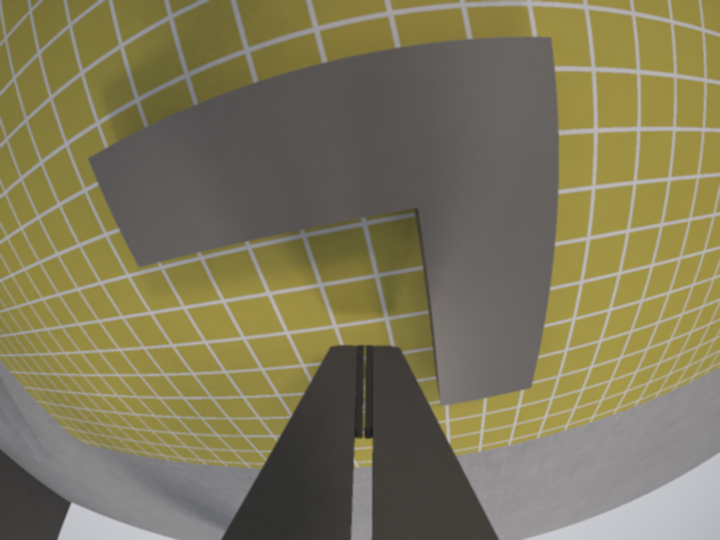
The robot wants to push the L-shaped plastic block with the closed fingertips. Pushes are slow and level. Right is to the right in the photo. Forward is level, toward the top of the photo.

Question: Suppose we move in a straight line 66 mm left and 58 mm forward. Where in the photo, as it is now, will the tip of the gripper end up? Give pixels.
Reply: (71, 141)

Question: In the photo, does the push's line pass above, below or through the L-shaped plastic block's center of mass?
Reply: Below it

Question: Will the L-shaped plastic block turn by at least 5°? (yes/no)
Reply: yes
